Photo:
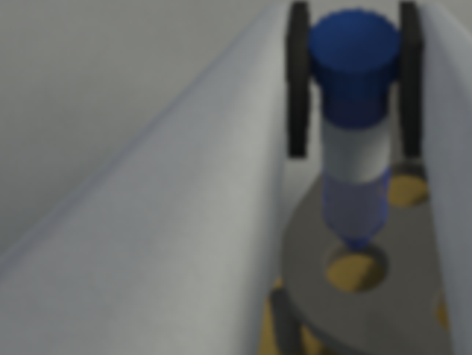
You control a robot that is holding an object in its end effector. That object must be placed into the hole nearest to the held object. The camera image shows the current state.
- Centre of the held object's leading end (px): (355, 244)
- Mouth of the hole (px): (356, 265)
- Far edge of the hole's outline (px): (355, 240)
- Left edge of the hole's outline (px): (324, 265)
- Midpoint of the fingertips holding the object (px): (354, 55)
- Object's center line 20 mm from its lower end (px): (355, 164)
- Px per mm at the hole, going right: 6.3
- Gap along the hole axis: 8 mm
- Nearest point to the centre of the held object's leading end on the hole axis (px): (355, 236)
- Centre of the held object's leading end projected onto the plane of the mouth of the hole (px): (355, 273)
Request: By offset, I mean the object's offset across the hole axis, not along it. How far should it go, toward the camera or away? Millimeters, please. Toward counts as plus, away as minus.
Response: -2 mm
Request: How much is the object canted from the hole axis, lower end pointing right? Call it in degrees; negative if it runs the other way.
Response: 0
